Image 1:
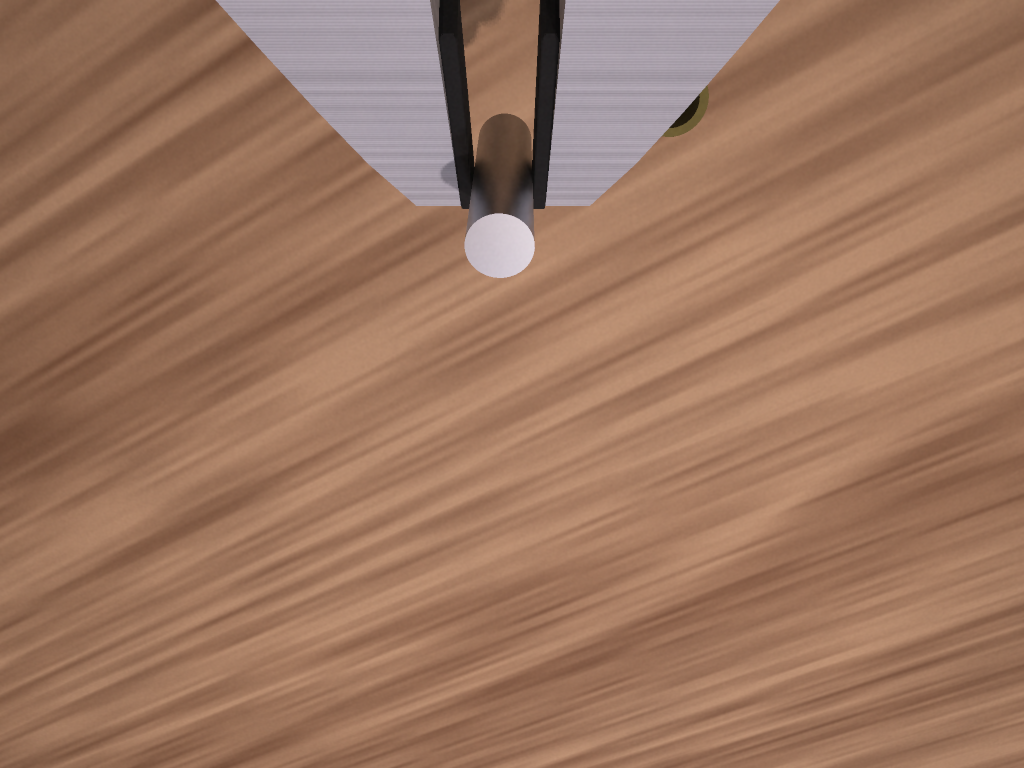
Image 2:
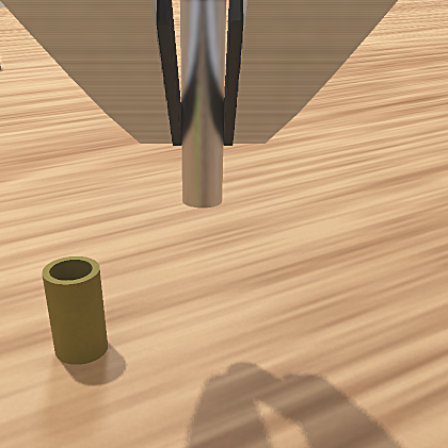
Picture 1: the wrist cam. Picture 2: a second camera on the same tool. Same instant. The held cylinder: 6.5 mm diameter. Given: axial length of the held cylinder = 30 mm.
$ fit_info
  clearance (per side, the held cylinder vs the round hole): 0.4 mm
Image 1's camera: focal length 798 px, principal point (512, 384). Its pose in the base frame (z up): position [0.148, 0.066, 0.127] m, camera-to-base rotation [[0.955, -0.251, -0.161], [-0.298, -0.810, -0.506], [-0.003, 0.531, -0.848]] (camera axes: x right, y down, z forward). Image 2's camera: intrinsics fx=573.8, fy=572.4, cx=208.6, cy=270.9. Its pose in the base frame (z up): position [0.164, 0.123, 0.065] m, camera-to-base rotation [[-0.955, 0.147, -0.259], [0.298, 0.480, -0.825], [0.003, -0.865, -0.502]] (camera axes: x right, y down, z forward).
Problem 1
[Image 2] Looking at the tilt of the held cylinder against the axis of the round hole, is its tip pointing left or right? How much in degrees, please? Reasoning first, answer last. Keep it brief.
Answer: Tip at (202, 200)
20 mm back along its center line: (202, 72)
If it were straight, that would be at (201, 73)
The difference has a component of 1.9 px right
At about 6.8 px/mm, that's 1.9 / 6.8 = 0.3 mm
Its tail end leans asin(0.3 / 20) = 1° that way, so its tip points left
Answer: 1° left

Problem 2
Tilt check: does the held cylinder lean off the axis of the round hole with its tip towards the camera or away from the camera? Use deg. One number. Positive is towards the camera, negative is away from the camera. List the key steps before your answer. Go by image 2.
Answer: Tip at (202, 200)
20 mm back along its center line: (202, 72)
If it were straight, that would be at (201, 73)
The difference has a component of 1.8 px away from the camera
At about 1.64 px/mm, that's 1.8 / 1.64 = 1.1 mm
Its tail end leans asin(1.1 / 20) = 3° that way, so its tip points towards the camera
Answer: 3
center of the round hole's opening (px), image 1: (672, 100)
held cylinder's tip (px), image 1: (504, 140)
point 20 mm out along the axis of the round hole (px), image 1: (702, 141)
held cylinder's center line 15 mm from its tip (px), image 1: (502, 186)
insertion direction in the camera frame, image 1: [0.00, -0.53, 0.85]
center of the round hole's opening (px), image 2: (71, 269)
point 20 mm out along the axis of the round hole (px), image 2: (55, 156)
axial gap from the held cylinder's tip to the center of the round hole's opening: 11.8 mm
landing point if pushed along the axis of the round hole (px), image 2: (202, 264)
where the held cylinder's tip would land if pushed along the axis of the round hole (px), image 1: (505, 116)
